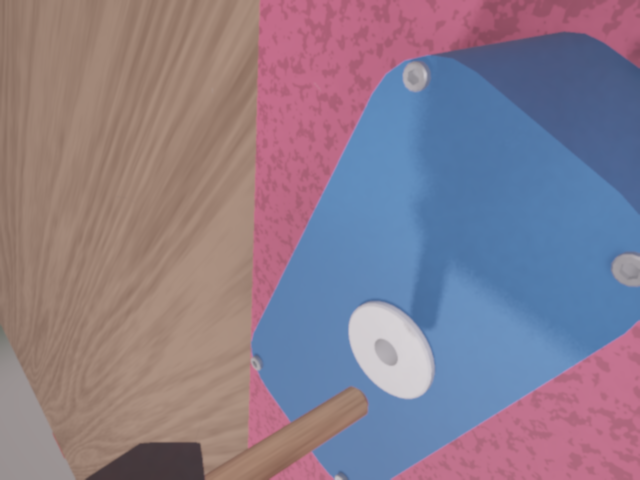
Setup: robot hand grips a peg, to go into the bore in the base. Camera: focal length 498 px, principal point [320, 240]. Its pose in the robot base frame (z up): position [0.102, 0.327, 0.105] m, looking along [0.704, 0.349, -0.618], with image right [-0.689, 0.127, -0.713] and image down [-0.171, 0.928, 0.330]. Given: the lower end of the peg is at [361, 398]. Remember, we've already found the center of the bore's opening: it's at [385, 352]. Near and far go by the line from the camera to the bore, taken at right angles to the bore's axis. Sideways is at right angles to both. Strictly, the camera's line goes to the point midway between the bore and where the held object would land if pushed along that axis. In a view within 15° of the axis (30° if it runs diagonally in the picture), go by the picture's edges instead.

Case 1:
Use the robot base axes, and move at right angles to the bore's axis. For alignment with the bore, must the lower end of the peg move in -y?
Yes

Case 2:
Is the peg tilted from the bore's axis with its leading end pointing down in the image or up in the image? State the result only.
Down

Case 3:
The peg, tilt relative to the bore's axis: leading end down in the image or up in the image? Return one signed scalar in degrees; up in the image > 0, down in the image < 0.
-5

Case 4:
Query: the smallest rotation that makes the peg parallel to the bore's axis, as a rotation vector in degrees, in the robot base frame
[0, -6, 0]

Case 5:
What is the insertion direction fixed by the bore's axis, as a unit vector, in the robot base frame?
[0.00, 0.00, -1.00]

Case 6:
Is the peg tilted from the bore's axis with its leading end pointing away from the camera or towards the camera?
Towards

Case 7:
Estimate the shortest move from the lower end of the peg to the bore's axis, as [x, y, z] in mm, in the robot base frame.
[3.8, -1.2, 0.0]
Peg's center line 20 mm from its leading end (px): [258, 463]
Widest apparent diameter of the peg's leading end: 21 px
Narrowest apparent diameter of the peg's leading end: 10 px
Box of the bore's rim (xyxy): [374, 338, 397, 366]
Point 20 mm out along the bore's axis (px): [306, 411]
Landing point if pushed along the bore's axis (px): [403, 365]
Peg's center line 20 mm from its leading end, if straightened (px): [267, 472]
